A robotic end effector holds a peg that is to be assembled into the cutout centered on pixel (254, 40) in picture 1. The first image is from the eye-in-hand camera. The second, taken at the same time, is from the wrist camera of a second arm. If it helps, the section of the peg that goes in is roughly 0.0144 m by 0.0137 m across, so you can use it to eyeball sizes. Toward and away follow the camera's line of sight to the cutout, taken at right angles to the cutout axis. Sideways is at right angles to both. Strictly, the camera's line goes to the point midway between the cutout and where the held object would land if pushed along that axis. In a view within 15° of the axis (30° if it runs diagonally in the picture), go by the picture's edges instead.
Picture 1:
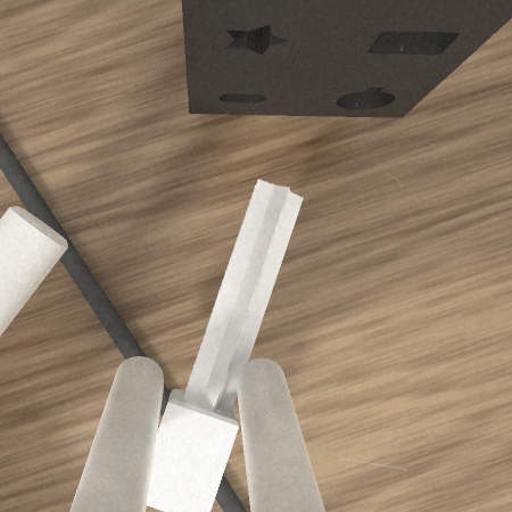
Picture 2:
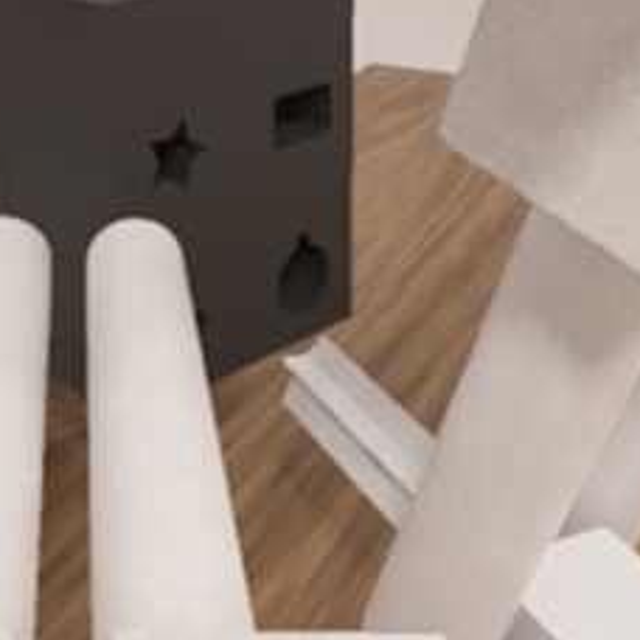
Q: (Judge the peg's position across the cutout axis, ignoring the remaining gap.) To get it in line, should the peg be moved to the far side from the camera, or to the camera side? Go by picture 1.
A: To the camera side, 39 mm.
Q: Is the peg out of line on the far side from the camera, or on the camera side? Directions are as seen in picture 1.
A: On the far side from the camera, 39 mm.
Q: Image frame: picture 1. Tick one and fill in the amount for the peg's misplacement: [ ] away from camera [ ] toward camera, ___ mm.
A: Away from camera, 39 mm
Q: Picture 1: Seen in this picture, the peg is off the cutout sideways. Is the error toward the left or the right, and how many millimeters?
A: Toward the right, 6 mm
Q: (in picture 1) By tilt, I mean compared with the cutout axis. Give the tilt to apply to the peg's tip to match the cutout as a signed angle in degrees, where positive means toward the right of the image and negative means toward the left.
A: -18°
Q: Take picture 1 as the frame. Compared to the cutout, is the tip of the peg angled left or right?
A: Right.
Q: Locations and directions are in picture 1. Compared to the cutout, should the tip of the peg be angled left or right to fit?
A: Left.
